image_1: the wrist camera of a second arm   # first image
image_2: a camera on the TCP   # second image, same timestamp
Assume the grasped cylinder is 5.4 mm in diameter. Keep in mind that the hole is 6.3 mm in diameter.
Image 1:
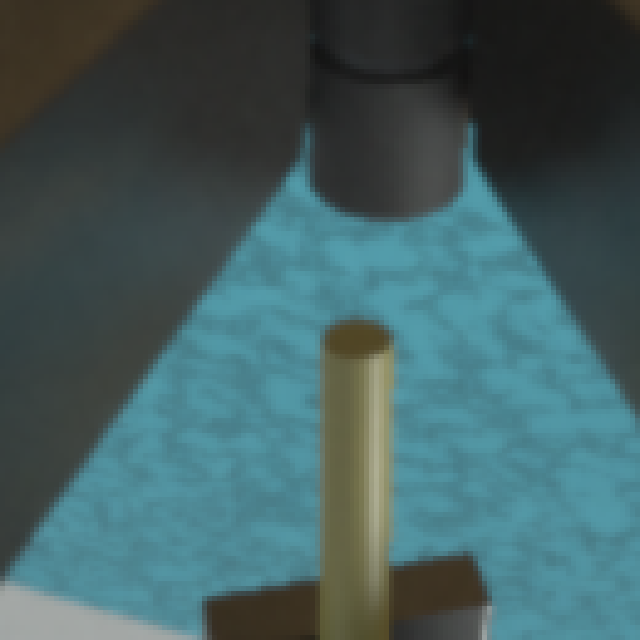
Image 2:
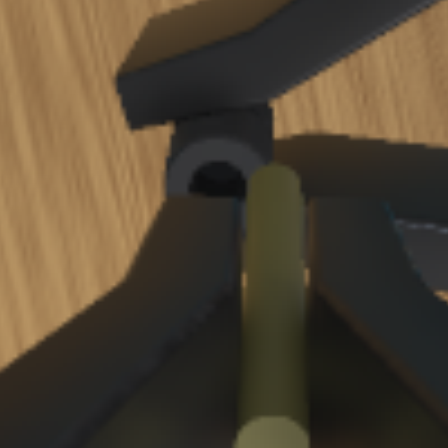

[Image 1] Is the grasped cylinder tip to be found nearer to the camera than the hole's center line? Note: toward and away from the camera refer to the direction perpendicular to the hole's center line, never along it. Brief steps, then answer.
Image 1: tip at (357, 338), hole at (386, 184)
Image 2: tip at (274, 189), hole at (218, 188)
Let g be the gap along the axis, d the offset away from image 1's camera, and s the offset to the right in image 1
s ≈ -2.0 mm
In image 1 it looks 11.4 mm out along the axis: 0.87 g - 0.49 d = 11.4
In image 2 it looks 5.7 mm across the axis (right is positive): -0.94 d + 0.34 s = 5.7
Solving: g = 9.3 mm, d = -6.8 mm
=> Yes

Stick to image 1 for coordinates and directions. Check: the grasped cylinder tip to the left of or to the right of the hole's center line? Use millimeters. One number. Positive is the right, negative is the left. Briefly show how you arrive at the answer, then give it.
Tip at (357, 338), hole at (386, 184)
Gap along the axis ≈ 9.3 mm
Pushed straight in, it lands at (359, 229)
Its miss has a component of 26.5 px to the left
Scale that way ≈ 13.36 px/mm
Offset = 26.5 / 13.36 = 2.0 mm
=> -2.0
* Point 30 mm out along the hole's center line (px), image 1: (379, 504)
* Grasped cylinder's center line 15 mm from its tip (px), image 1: (355, 503)
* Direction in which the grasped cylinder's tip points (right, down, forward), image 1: [0.02, -0.94, -0.34]
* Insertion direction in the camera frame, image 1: [0.03, -0.94, -0.34]
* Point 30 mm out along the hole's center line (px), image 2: (206, 308)
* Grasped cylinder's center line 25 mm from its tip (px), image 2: (273, 295)
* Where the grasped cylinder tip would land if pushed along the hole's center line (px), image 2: (274, 157)
